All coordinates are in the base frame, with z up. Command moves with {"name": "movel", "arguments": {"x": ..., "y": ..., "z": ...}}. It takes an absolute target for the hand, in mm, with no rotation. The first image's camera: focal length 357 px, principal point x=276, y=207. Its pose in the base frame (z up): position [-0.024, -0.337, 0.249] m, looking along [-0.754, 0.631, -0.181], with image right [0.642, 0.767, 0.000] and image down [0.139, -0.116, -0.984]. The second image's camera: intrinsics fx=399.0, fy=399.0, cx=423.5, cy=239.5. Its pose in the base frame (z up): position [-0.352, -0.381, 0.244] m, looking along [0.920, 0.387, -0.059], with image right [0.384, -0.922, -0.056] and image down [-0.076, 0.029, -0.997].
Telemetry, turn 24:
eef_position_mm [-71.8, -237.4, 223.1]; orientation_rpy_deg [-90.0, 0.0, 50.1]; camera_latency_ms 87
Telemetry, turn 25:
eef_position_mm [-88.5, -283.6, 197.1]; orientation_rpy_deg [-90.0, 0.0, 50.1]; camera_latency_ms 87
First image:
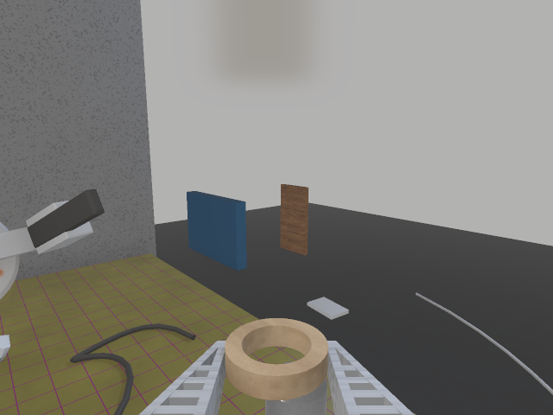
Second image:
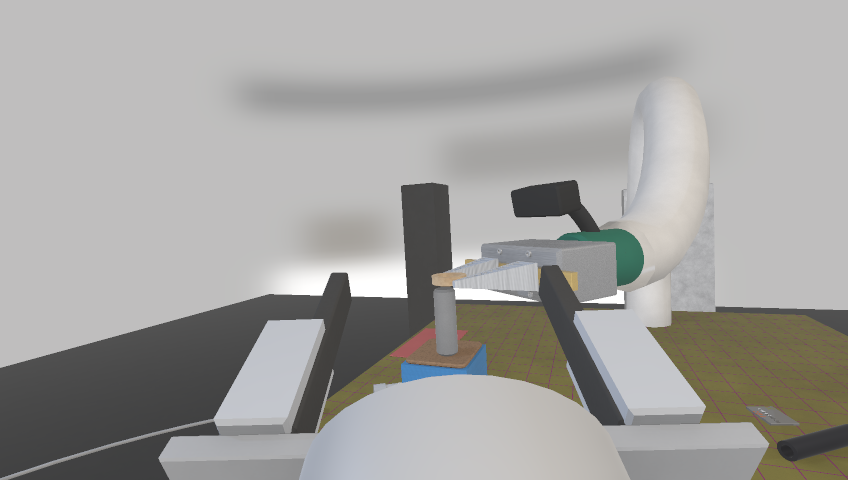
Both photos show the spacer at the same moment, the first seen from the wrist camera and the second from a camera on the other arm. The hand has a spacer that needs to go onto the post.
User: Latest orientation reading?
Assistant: [-90.0, 0.0, 50.1]
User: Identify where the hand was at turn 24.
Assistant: [-71.8, -237.4, 223.1]
